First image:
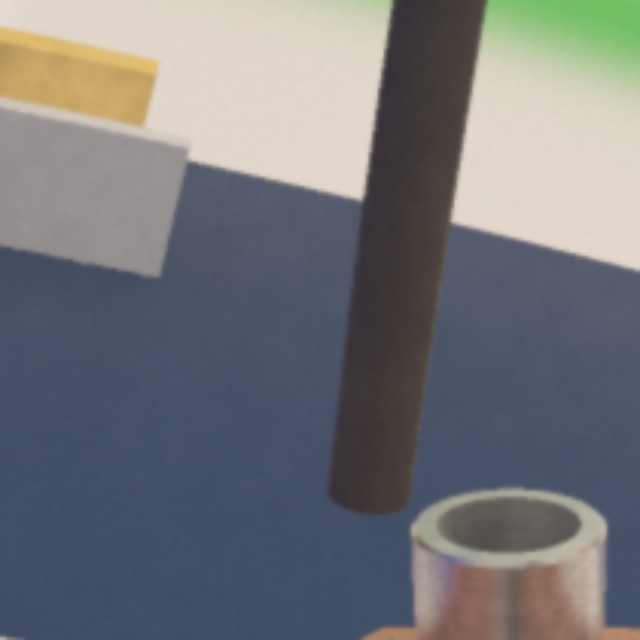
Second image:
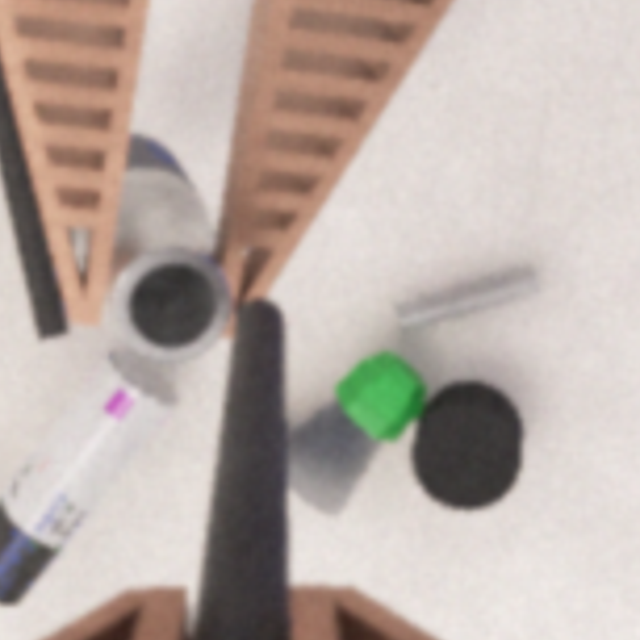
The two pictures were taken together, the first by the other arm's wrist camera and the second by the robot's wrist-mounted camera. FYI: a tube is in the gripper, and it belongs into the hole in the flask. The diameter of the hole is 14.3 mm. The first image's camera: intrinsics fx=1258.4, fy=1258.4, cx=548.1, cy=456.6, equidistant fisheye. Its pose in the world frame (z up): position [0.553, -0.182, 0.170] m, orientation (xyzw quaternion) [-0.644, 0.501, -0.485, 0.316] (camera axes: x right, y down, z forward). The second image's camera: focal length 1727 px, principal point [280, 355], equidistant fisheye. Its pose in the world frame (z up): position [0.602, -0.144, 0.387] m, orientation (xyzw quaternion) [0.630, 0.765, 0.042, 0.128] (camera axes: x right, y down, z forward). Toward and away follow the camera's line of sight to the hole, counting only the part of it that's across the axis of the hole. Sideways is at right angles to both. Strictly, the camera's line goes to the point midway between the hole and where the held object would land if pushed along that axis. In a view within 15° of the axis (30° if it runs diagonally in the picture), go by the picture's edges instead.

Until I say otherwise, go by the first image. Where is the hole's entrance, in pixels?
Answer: [509, 523]

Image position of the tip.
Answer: [368, 495]

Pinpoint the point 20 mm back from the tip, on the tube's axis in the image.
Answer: [393, 302]

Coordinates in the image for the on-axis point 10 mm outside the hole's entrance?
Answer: [507, 427]

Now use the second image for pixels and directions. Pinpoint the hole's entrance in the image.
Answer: [172, 306]

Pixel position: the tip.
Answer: [259, 322]

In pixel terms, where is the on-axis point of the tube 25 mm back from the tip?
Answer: [257, 354]

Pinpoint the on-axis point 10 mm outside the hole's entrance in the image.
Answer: [179, 322]

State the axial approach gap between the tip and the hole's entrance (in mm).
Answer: 3 mm

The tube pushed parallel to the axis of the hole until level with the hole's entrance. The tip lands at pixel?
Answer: [257, 318]

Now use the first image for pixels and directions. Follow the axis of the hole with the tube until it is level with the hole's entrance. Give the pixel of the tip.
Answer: [369, 520]

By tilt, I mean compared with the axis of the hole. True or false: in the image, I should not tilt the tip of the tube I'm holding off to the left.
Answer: True

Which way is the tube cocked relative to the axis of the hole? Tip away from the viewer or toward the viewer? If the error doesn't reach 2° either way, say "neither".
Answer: away

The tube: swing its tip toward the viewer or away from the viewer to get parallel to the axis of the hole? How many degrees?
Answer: toward, 4°

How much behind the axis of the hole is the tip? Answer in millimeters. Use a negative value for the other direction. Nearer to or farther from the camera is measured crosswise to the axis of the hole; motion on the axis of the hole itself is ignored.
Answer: 2

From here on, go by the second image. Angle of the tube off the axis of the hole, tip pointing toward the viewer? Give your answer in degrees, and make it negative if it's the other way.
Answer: -8

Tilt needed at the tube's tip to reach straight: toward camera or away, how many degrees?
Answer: Toward, 8°
